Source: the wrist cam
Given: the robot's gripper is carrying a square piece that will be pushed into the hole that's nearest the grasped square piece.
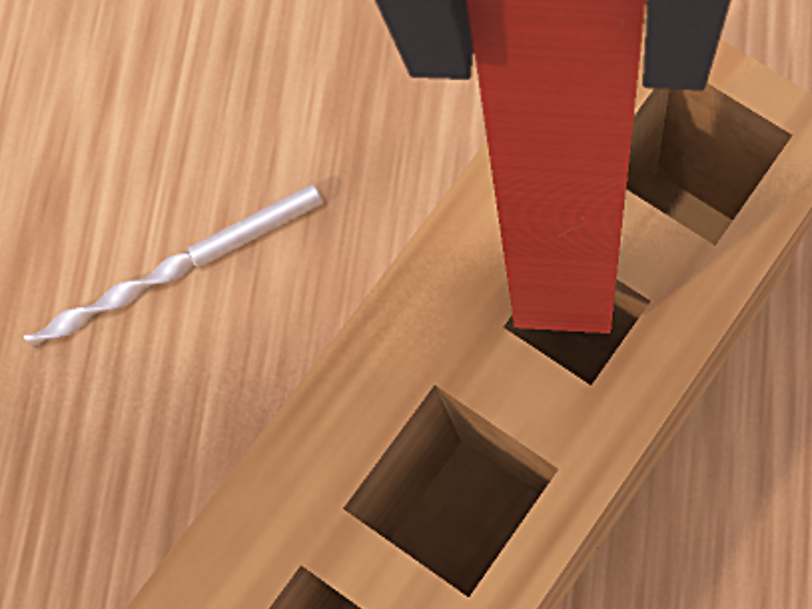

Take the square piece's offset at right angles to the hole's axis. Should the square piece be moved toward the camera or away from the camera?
toward the camera

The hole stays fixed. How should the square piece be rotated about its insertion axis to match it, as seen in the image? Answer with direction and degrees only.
clockwise 31 degrees

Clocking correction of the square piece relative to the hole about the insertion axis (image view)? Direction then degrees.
CW 31 deg

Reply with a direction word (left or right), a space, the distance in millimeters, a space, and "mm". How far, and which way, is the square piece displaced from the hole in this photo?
left 1.8 mm

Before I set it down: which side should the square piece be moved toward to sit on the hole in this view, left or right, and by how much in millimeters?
Right, 1.8 millimeters

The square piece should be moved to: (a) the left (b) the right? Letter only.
b
